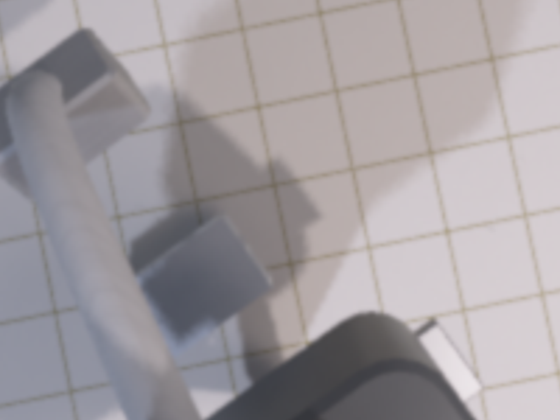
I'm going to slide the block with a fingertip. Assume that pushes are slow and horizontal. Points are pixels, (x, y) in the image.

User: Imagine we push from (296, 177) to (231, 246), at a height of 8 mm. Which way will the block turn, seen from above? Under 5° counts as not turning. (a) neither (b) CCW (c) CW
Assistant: a
